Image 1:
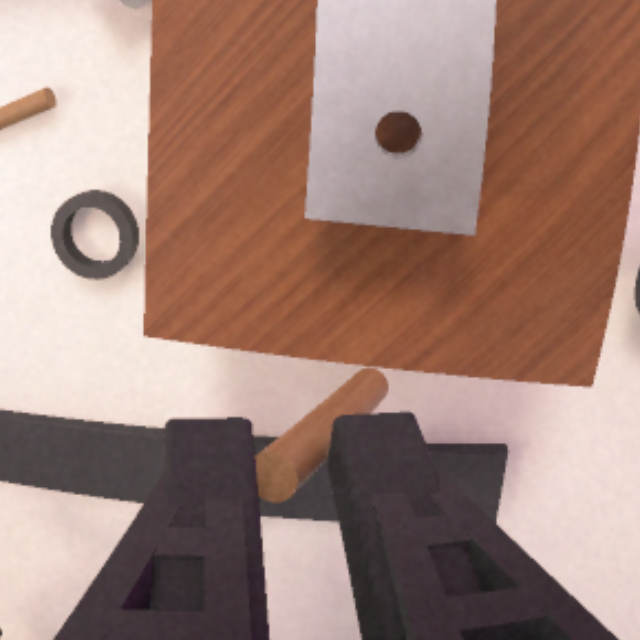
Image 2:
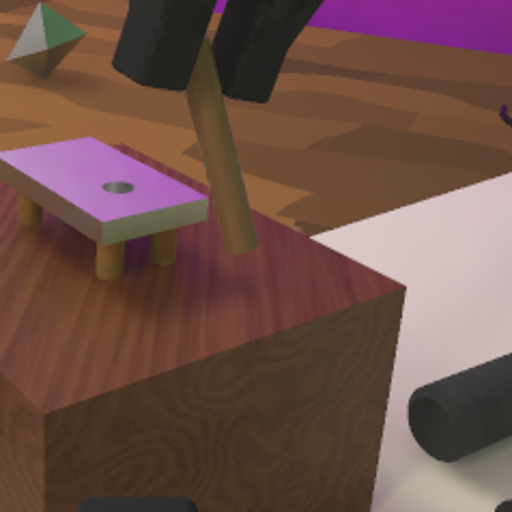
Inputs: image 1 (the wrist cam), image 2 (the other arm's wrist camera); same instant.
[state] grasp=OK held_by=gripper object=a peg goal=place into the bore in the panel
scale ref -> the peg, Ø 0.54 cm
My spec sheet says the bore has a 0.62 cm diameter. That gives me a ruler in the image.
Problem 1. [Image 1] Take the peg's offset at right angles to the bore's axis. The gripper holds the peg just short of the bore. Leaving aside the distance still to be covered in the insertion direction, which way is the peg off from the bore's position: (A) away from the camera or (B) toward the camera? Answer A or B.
A

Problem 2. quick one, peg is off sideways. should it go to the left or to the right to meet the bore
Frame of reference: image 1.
to the right

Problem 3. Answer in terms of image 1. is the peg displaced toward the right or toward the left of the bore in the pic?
toward the left

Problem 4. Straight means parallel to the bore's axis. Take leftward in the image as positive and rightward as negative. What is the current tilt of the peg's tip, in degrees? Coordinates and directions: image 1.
-14.4°

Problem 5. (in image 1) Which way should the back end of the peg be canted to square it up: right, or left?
It should be canted right.

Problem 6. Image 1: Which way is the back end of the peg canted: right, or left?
It's canted left.

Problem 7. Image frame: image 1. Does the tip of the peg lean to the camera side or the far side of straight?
It leans to the far side, by 10.2°.

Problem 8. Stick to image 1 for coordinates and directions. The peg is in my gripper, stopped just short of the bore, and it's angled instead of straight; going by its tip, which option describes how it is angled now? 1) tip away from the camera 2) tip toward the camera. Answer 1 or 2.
1
